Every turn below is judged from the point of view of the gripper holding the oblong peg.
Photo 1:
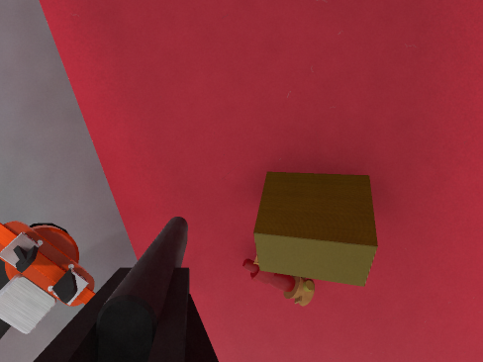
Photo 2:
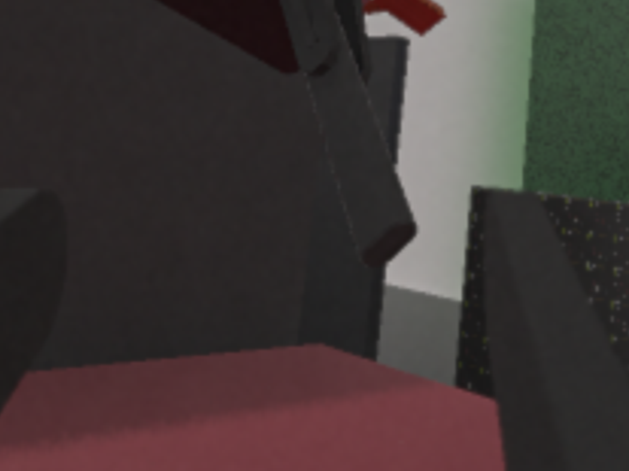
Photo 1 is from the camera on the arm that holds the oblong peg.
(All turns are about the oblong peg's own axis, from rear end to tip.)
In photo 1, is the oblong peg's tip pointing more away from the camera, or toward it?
away
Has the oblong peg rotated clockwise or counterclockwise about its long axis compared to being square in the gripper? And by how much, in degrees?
clockwise, 2.3 degrees
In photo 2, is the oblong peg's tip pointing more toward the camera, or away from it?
toward
